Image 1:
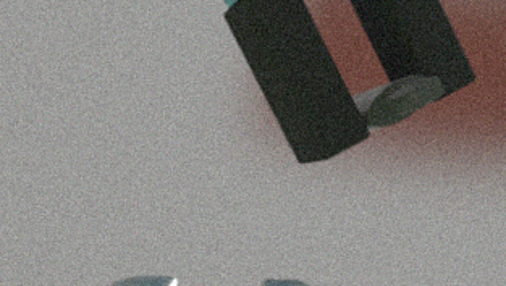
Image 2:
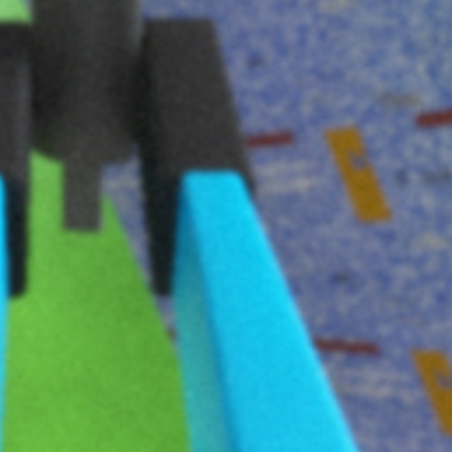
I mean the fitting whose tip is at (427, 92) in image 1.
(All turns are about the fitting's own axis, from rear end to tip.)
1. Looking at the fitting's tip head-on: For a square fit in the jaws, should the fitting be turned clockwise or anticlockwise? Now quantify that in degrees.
clockwise, 7°
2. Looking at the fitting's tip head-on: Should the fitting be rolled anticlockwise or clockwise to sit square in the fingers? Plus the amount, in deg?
clockwise, 7°
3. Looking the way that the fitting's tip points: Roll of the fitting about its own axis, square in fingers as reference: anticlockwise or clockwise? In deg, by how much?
clockwise, 7°
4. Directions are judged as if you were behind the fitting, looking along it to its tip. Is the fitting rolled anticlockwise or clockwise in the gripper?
clockwise
